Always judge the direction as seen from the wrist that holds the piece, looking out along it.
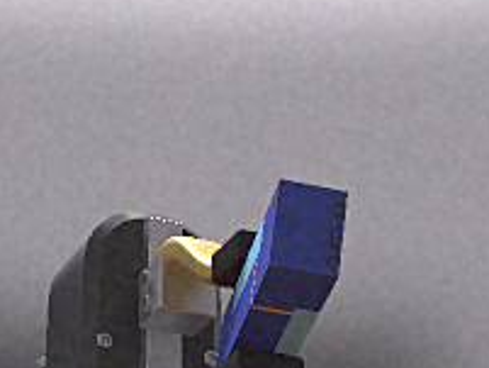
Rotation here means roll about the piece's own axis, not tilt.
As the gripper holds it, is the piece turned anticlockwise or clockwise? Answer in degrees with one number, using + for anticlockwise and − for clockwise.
+8
